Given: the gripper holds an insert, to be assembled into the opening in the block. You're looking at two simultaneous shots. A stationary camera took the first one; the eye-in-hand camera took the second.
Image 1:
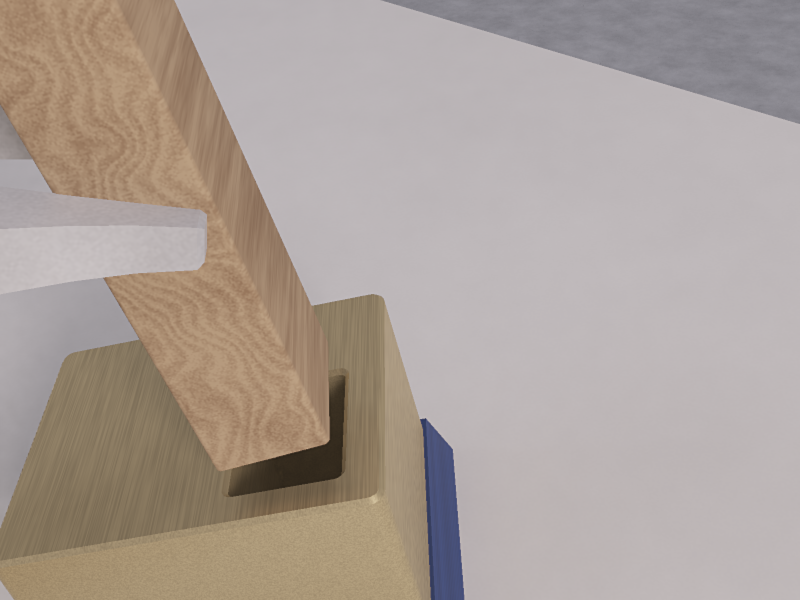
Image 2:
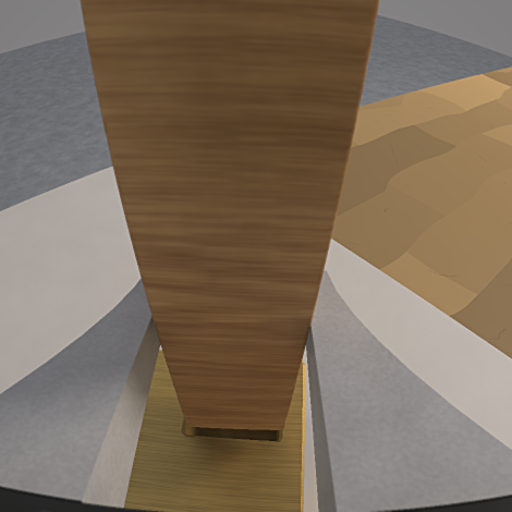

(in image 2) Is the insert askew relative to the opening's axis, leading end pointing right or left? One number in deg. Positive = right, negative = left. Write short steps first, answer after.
Leading end at [236, 396]
50 mm back along its center line: [234, 312]
If it were straight, that would be at [229, 300]
The difference has a component of 3.9 px right
At about 4.48 px/mm, that's 3.9 / 4.48 = 0.9 mm
Its back end leans asin(0.9 / 50) = 1° that way, so its leading end points left
So: -1
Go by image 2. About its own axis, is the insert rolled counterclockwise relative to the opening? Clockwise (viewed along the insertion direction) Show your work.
Across its leading end, its midline runs from [191, 394] to [282, 397]
Matched to the opening, that would run from [191, 392] to [282, 399]
So it's rolled about 2° counterclockwise
So: Yes
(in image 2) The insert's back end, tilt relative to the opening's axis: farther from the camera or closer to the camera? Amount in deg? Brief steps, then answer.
If it were straight, the insert would be seen about 25° from end-on
It's seen about 22° from end-on
Its back end leans 25 - 22 = 3° closer to the camera, so its leading end points farther from the camera
So: Closer, 3°
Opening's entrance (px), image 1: [288, 429]
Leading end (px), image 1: [276, 405]
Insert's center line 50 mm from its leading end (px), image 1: [169, 198]
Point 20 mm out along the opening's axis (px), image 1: [257, 354]
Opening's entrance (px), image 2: [234, 405]
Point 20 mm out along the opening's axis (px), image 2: [231, 377]
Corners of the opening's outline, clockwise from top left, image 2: [193, 372], [281, 378], [279, 440], [184, 433]
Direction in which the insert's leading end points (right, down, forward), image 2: [-0.04, 0.63, 0.77]
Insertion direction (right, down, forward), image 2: [-0.02, 0.68, 0.73]
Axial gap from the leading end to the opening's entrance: 7.6 mm
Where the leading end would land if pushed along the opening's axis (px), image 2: [237, 406]
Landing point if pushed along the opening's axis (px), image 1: [287, 432]
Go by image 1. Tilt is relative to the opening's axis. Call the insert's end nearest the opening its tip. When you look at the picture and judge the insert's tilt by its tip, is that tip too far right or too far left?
The tip is too far right.
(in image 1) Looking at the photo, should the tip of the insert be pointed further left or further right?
It should be pointed further left.
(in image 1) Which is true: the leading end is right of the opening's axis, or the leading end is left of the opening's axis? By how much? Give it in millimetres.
Left, 0.4 mm
